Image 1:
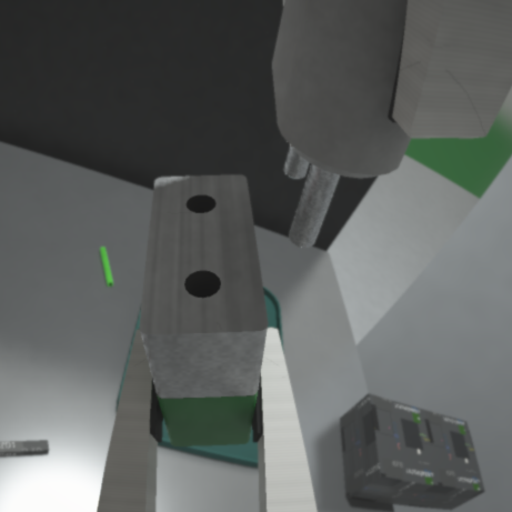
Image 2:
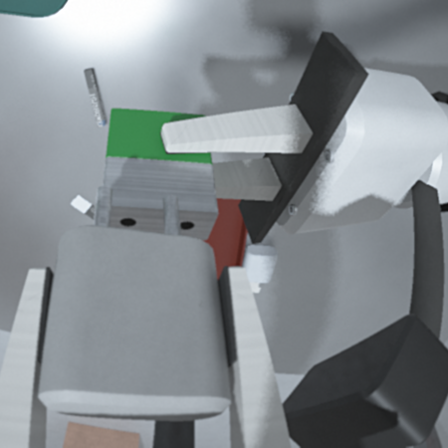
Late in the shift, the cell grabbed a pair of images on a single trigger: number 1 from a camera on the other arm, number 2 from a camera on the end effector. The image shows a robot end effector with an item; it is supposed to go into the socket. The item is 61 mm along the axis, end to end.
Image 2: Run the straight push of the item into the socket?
Not yet. Swing the item's back end 8° to the far side, pivoting on its tip. Roll it 7° counterclockwise, as seen from its back end. Shift the item 6.0 mm right and 17.6 mm to the far side. Then guide it straight in.
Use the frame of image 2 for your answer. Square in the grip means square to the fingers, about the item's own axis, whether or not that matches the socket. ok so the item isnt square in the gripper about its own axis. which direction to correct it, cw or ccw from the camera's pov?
ccw
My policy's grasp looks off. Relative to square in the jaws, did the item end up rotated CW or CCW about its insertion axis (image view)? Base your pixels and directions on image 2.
CW
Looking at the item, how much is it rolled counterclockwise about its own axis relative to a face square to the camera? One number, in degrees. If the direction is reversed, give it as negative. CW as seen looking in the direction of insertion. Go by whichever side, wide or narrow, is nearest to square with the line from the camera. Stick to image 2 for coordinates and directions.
-10
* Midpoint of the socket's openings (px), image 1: (201, 239)
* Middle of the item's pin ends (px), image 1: (297, 203)
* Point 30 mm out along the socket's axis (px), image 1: (194, 61)
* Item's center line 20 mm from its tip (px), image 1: (328, 103)
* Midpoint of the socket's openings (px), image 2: (157, 224)
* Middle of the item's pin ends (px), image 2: (137, 194)
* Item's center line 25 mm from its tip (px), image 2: (137, 268)
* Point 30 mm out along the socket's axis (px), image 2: (157, 312)
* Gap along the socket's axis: 1.1 mm
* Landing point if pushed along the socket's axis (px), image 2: (138, 191)
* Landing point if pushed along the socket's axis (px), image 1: (296, 208)
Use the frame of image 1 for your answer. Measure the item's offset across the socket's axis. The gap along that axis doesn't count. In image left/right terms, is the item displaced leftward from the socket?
No
